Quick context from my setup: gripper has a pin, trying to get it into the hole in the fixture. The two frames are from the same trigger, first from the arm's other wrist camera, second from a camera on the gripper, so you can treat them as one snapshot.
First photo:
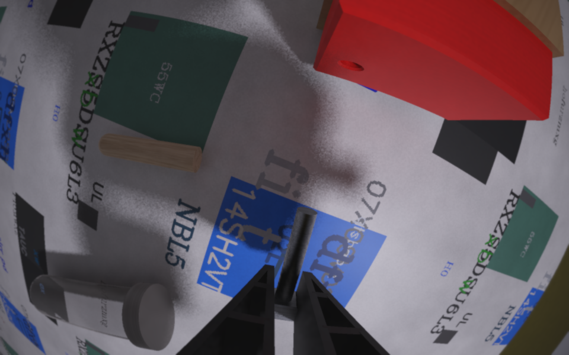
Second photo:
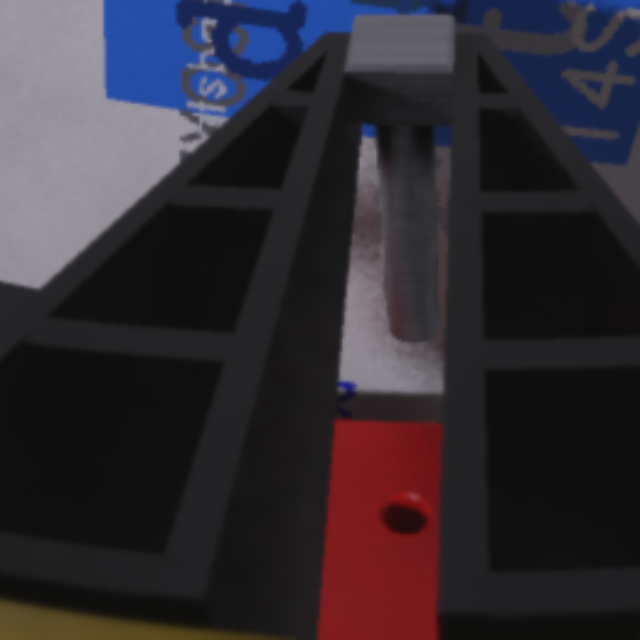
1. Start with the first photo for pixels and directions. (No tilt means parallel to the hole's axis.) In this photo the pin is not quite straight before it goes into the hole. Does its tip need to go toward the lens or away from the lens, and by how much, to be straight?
Away from the lens, 2.0°

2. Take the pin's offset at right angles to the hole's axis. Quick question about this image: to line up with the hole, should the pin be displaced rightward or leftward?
It should be displaced rightward.

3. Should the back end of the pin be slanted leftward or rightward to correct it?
It should be slanted leftward.

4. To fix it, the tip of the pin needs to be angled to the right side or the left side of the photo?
It needs to be angled to the right side.
